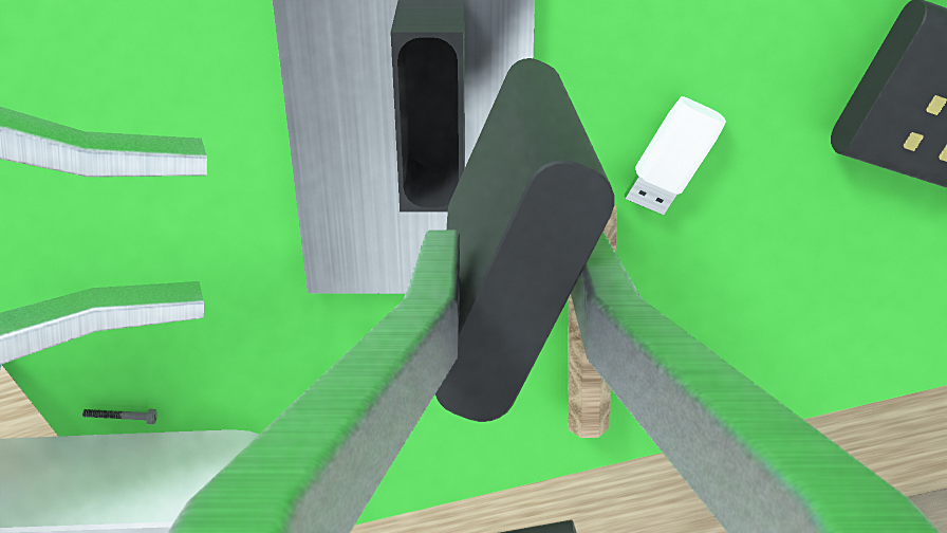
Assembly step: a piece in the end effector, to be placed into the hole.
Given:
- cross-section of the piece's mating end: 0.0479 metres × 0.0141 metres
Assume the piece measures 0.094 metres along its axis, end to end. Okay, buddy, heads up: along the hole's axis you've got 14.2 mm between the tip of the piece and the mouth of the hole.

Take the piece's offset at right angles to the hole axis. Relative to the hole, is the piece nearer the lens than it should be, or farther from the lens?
Nearer
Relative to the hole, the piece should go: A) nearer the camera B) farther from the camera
B
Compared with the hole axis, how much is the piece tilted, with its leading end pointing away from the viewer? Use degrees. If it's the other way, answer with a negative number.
11
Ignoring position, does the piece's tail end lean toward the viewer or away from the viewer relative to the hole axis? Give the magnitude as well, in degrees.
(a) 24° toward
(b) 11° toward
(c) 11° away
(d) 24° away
b
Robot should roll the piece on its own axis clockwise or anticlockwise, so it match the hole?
anticlockwise
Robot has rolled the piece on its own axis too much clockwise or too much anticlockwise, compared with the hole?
clockwise
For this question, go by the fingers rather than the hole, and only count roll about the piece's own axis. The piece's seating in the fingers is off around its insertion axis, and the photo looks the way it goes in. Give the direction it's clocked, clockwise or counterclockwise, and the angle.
clockwise, 23°
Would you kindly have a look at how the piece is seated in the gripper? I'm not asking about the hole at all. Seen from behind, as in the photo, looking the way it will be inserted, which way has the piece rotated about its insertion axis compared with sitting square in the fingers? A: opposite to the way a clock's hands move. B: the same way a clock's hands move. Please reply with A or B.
B
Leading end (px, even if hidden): (503, 149)
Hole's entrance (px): (429, 127)
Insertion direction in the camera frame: [0.00, -0.55, 0.84]
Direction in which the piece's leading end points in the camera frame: [0.00, -0.38, 0.93]
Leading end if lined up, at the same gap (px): (427, 150)
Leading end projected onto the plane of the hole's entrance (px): (501, 125)
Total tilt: 11°
